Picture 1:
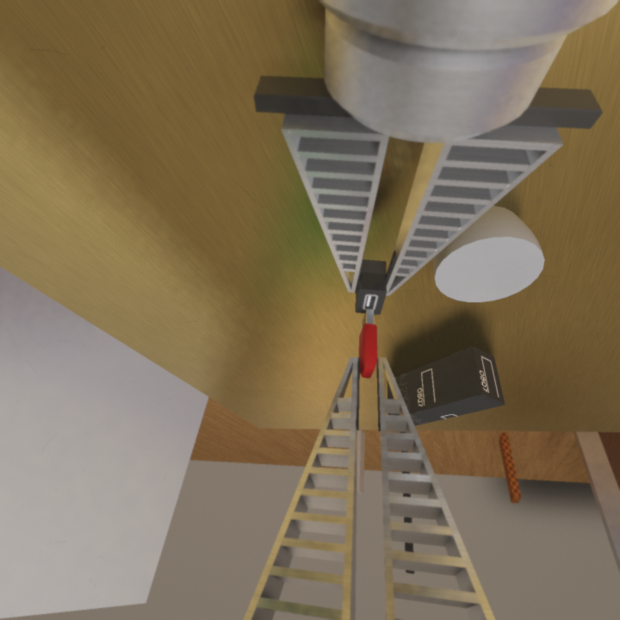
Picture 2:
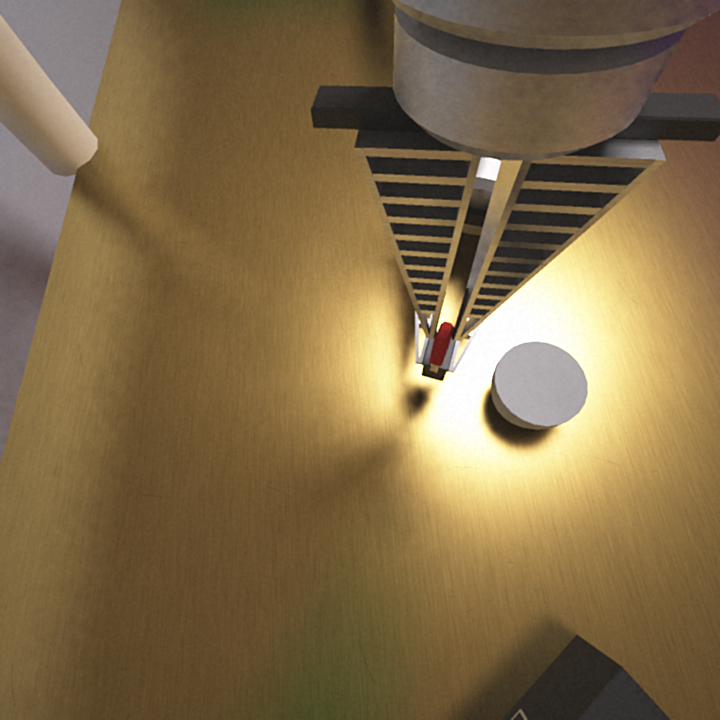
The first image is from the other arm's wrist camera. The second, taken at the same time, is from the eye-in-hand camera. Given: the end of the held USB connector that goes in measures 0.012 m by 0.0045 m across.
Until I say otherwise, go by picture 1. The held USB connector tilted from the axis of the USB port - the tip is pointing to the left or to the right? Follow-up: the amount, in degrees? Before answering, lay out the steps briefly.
Tip at [367, 315]
30 mm back along its center line: [367, 357]
If it were straight, that would be at [367, 359]
The difference has a component of 0.5 px to the right
At about 1.84 px/mm, that's 0.5 / 1.84 = 0.3 mm
Its tail end leans asin(0.3 / 30) = 1° that way, so its tip points to the left
Answer: Left, 1 deg
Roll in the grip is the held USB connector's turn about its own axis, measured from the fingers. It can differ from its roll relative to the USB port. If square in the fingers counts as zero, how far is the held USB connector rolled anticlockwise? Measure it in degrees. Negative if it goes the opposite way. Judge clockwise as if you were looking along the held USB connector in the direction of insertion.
-15
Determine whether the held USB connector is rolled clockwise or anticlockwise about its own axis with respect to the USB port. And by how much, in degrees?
Clockwise, 5 deg
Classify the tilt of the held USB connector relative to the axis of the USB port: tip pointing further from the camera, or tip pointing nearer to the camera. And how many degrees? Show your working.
Tip at [367, 315]
30 mm back along its center line: [367, 357]
If it were straight, that would be at [367, 359]
The difference has a component of 2.1 px nearer to the camera
At about 0.87 px/mm, that's 2.1 / 0.87 = 2.4 mm
Its tail end leans asin(2.4 / 30) = 5° that way, so its tip points further from the camera
Answer: Further, 5 deg
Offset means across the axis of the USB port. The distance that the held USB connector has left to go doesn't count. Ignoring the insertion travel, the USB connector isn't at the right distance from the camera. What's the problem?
It's too far from the camera.
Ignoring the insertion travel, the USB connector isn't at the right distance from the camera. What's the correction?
Bring it closer to the camera.
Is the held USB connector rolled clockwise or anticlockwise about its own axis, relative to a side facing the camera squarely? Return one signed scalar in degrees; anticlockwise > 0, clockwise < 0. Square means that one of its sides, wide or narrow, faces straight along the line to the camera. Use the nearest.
-13
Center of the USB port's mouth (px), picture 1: [370, 302]
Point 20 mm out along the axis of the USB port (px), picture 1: [369, 331]
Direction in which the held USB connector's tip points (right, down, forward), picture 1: [0.12, -0.74, 0.66]
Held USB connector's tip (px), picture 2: [436, 363]
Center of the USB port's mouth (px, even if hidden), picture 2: [439, 349]
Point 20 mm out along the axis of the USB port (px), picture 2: [443, 336]
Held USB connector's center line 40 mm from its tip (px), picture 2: [445, 329]
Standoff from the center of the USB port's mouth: 2.3 mm
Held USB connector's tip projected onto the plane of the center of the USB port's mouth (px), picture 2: [435, 364]
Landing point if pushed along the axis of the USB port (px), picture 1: [367, 312]
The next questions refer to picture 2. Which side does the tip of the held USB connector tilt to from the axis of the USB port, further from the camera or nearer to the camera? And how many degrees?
Nearer, 5 deg
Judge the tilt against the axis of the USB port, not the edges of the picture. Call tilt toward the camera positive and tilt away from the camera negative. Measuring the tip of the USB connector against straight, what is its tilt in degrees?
+5°
